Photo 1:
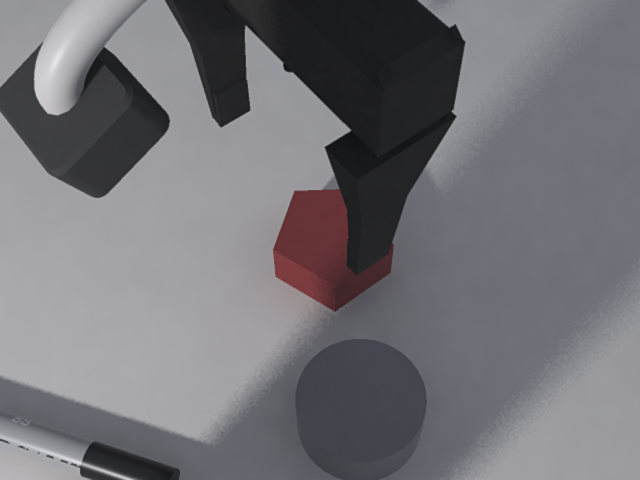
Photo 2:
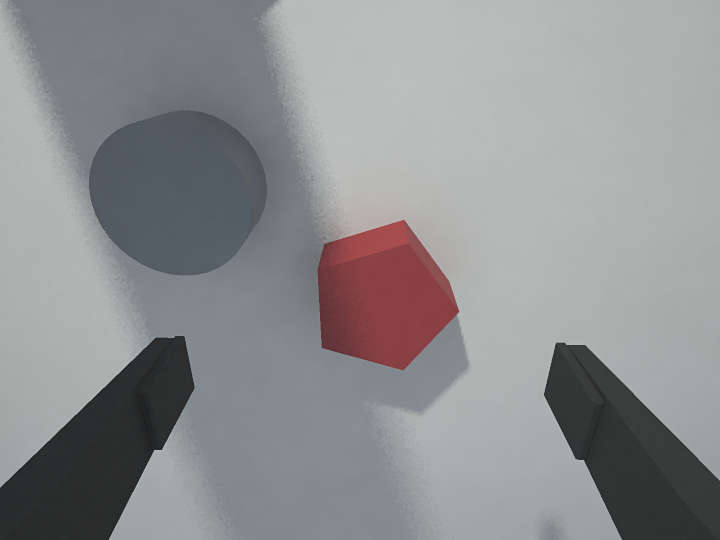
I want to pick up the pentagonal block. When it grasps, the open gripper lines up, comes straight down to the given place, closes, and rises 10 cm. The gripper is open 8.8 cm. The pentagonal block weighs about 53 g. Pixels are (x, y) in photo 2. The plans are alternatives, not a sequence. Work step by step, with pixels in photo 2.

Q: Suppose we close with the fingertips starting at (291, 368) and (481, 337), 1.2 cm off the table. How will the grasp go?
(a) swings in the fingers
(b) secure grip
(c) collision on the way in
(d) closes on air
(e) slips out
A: Way in: clear.
The fingers overlap it by 1.4 cm from their tips.
They meet a corner or a slope.
That's too steep for friction to hold.
Answer: e

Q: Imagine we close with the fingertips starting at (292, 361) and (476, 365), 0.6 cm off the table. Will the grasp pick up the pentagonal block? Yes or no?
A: Way in: clear.
Between the pads: nothing. They close 0.4 cm to the side of it.
Answer: No

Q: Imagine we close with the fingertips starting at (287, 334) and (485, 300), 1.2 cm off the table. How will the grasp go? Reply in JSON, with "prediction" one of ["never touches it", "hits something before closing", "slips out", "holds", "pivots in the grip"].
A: Way in: clear.
The fingers overlap it by 1.4 cm from their tips.
Width at the pads: 5.7 cm
Once gripped, the pads press on it head-on.
Weight: about 53 g
Center of mass: (381, 295), 1.2 cm horizontally from the middle of where it's gripped
The pads can hold that.
Answer: {"prediction": "holds"}

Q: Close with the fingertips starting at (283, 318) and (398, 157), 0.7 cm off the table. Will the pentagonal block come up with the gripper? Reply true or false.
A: Way in: clear.
The fingers overlap it by 2.0 cm from their tips.
They only catch its edge, so the first finger pushes it aside.
Answer: false

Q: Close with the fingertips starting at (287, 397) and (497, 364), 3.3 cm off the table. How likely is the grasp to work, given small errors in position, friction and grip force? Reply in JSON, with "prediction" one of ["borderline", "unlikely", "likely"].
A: Way in: clear.
Between the pads: nothing. They close 0.7 cm short of it.
Answer: {"prediction": "unlikely"}

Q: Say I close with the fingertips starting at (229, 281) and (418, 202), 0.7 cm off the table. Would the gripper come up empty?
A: Way in: clear.
The fingers overlap it by 1.9 cm from their tips.
They meet a corner or a slope.
That's too steep for friction to hold.
Answer: Yes.
